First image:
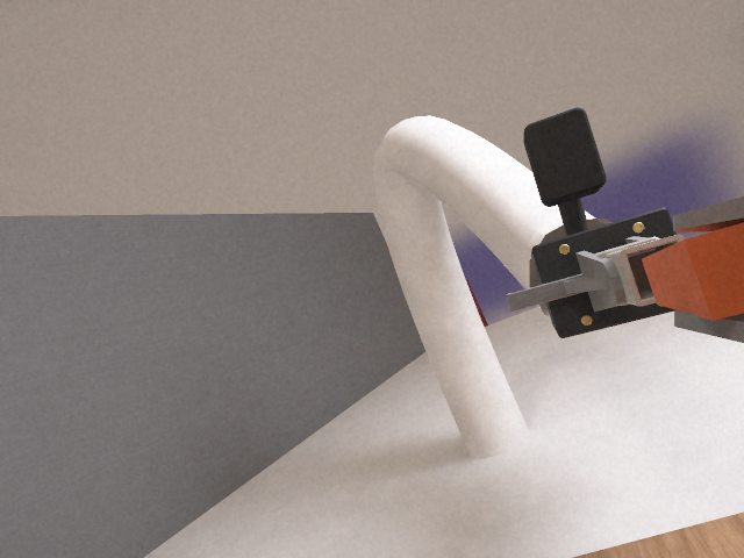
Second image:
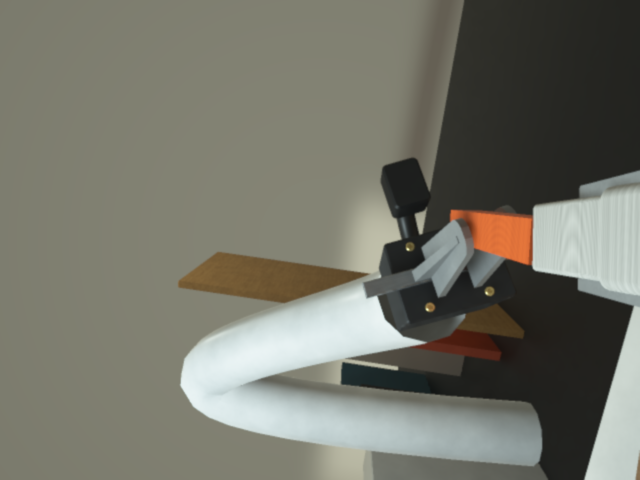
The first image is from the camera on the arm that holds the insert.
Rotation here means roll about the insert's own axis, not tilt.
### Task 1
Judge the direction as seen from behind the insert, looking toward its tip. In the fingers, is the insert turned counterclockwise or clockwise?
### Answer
counterclockwise
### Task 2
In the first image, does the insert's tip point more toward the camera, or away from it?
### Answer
away
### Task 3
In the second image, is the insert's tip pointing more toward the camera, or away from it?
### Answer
toward
